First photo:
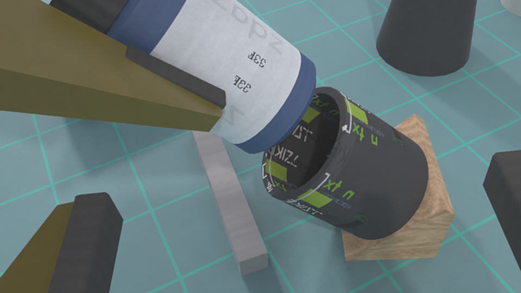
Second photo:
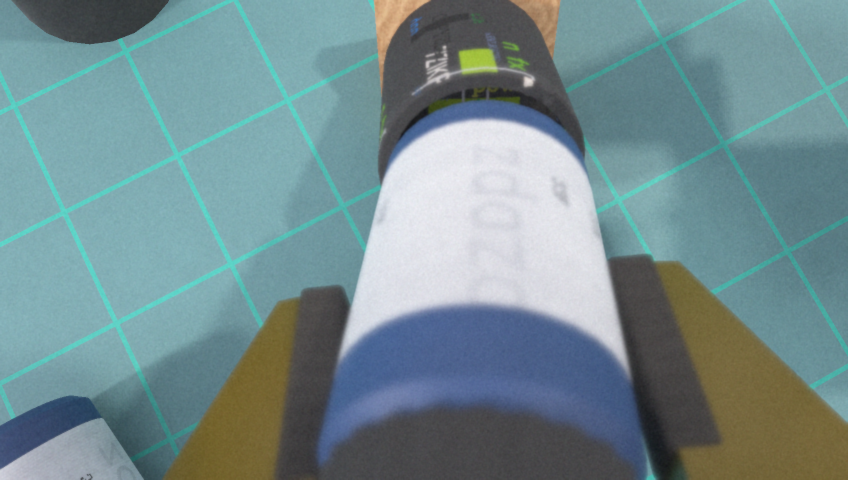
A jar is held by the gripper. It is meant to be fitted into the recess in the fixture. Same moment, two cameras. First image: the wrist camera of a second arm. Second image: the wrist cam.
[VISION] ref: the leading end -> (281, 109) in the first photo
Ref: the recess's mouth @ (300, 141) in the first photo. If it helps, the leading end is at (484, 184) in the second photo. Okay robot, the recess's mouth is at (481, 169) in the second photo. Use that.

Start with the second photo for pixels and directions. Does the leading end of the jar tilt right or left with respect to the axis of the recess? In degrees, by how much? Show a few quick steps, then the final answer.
Leading end at (484, 184)
30 mm back along its center line: (481, 332)
If it were straight, that would be at (510, 335)
The difference has a component of 28.0 px left
At about 8.49 px/mm, that's 28.0 / 8.49 = 3.3 mm
Its rear end leans asin(3.3 / 30) = 6° that way, so its leading end points right
Answer: Right, 6°
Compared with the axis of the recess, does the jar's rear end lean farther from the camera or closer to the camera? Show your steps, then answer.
Leading end at (484, 184)
30 mm back along its center line: (481, 332)
If it were straight, that would be at (510, 335)
The difference has a component of 5.9 px closer to the camera
At about 5.38 px/mm, that's 5.9 / 5.38 = 1.1 mm
Its rear end leans asin(1.1 / 30) = 2° that way, so its leading end points farther from the camera
Answer: Closer
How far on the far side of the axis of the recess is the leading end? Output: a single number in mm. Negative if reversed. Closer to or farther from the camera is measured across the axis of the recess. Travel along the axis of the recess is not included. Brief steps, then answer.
The second photo: leading end at (484, 184), recess at (481, 169)
The first photo: leading end at (281, 109), recess at (300, 141)
Let g be the gap along the axis, d the offset away from the second photo's camera, and s the offset to the right in the second photo
s ≈ 0.2 mm
In the second photo it looks 2.4 mm out along the axis: 0.58 g + 0.81 d = 2.4
In the first photo it looks 8.8 mm out along the axis: 0.84 g + 0.25 d - 0.48 s = 8.8
Solving: g = 12.3 mm, d = -5.9 mm
Answer: -5.9
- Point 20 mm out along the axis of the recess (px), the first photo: (247, 111)
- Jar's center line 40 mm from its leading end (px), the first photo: (160, 22)
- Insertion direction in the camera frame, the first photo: [0.77, 0.41, 0.49]
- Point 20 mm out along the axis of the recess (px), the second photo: (494, 244)
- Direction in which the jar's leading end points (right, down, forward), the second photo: [0.08, -0.65, 0.75]
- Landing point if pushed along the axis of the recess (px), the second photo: (477, 141)
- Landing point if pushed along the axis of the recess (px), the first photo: (313, 128)
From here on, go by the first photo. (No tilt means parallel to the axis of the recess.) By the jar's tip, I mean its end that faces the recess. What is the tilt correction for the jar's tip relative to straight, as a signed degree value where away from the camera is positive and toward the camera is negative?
+5°
